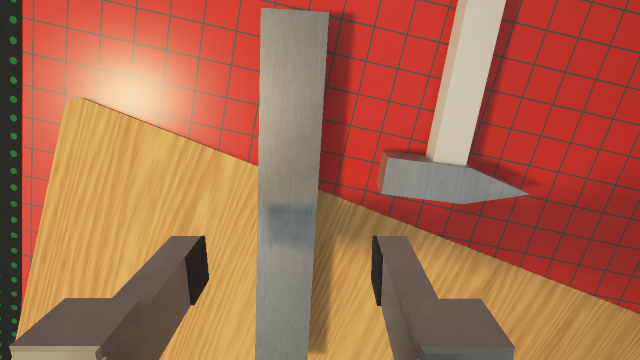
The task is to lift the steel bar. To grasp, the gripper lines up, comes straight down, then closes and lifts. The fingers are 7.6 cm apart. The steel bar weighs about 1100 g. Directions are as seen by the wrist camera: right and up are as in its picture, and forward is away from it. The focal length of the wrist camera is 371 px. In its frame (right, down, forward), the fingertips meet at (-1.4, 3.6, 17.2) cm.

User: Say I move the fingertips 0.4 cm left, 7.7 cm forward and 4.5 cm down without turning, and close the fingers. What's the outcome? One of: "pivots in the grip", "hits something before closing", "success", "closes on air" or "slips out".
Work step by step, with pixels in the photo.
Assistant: Open fingertips: (236, 300) and (349, 300)
Their height above the table: 0.6 cm
Way in: clear.
The fingers overlap it by 1.2 cm from their tips.
Width at the pads: 3.5 cm
Once gripped, the pads press on it head-on.
Weight: about 1100 g
Center of mass: (288, 206), 6.8 cm horizontally from the middle of where it's gripped
That's more twist than the pads can resist.
Answer: pivots in the grip
